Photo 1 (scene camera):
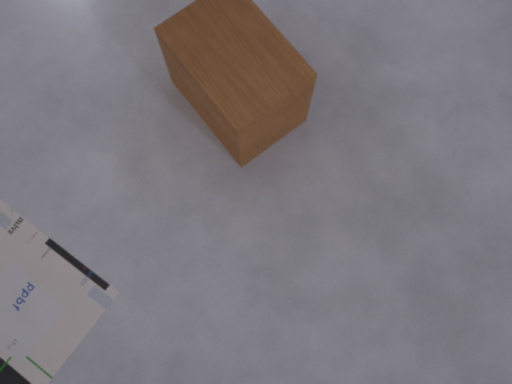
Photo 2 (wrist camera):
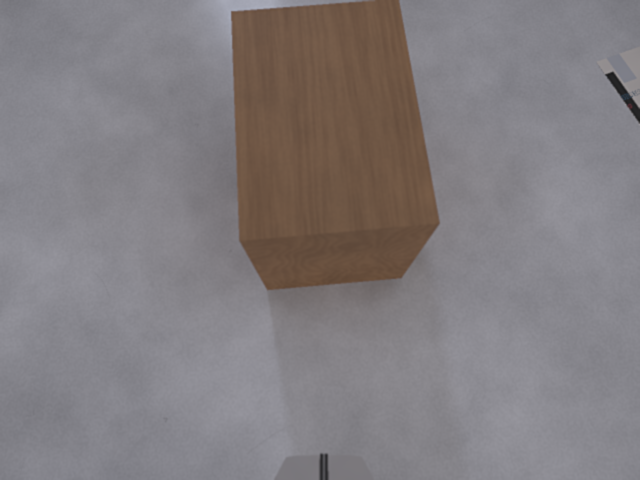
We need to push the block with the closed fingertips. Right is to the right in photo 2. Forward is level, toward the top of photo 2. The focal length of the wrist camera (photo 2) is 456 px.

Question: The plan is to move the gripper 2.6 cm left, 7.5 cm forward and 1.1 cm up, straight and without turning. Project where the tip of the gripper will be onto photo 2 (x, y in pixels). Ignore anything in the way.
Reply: [224, 156]

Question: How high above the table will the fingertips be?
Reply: 5.5 cm

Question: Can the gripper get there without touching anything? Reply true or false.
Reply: false

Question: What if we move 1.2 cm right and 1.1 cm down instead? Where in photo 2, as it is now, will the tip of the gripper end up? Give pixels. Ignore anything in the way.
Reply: [372, 456]
